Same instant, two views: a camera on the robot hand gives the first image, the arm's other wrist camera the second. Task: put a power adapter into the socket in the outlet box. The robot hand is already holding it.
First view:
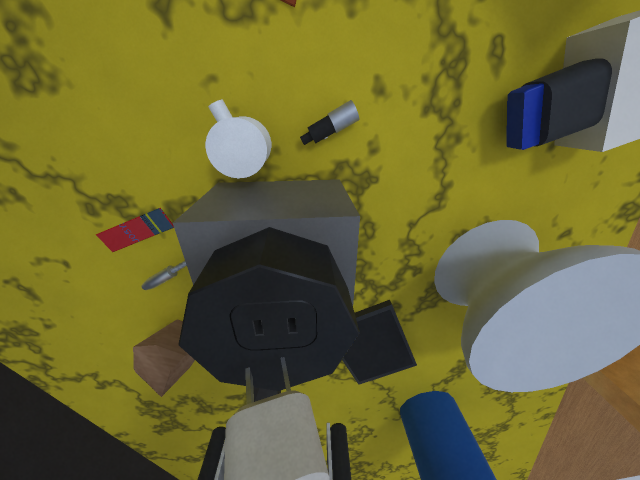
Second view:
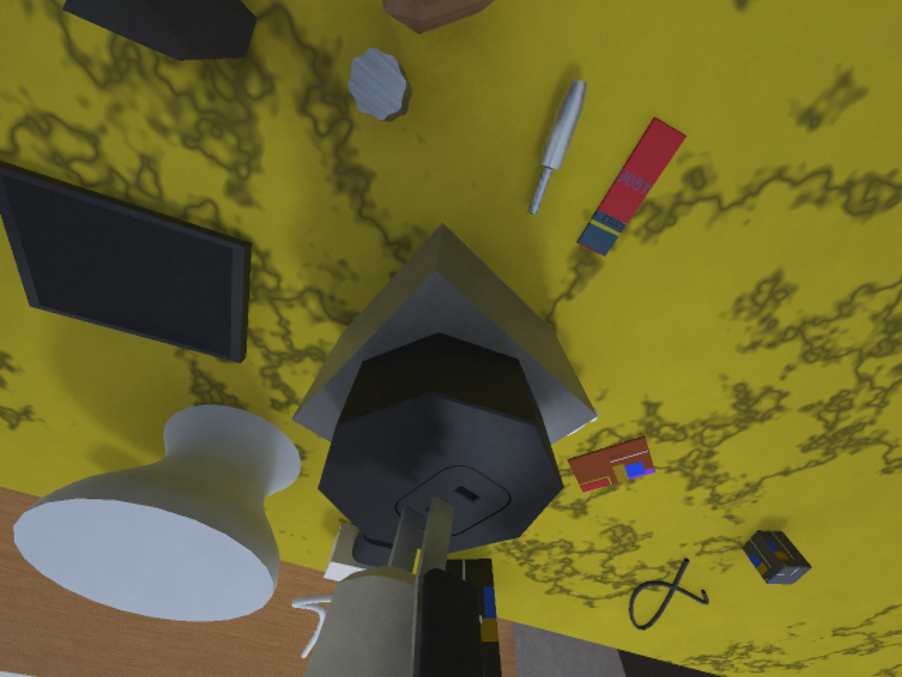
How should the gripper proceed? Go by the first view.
Tilt the power adapter's rear end 13° to the left and 3° away from the viewer, pivoting on its leading end. Twist it 2° clockwise, as seen from its rear end. Move the power adapter 1.4 mm to the right and 12.6 mm toward the viewer. Then push it straight in.

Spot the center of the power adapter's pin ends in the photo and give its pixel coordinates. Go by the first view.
(266, 366)

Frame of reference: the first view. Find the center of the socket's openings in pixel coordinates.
(275, 327)

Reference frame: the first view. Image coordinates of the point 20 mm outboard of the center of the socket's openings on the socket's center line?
(269, 379)

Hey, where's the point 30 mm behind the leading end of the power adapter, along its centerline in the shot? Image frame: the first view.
(278, 467)

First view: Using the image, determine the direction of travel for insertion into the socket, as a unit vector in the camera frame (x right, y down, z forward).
[-0.07, -0.48, 0.88]

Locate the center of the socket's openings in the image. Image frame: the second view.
(452, 504)

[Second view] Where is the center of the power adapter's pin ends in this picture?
(428, 506)

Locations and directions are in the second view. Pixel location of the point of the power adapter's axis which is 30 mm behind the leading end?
(394, 663)

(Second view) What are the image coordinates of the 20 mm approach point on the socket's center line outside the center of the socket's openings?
(451, 580)

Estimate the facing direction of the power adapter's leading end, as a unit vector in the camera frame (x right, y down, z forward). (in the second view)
[0.16, -0.64, 0.75]

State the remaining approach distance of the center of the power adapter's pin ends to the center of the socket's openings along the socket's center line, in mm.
7.8 mm

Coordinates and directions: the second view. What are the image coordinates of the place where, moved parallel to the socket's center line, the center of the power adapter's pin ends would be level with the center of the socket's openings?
(430, 479)

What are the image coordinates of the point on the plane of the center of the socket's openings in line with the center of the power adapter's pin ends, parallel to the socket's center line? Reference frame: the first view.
(268, 348)
